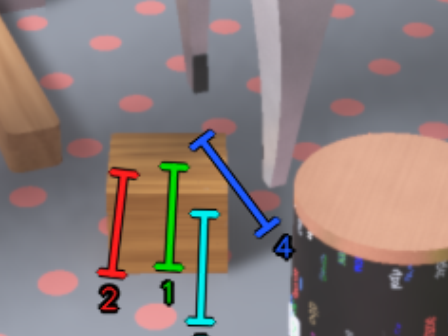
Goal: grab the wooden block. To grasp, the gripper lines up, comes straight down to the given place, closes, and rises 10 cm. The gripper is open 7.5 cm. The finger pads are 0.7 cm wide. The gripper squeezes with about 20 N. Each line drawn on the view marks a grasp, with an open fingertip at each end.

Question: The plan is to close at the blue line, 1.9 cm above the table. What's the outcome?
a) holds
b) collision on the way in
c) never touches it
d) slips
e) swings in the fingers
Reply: d
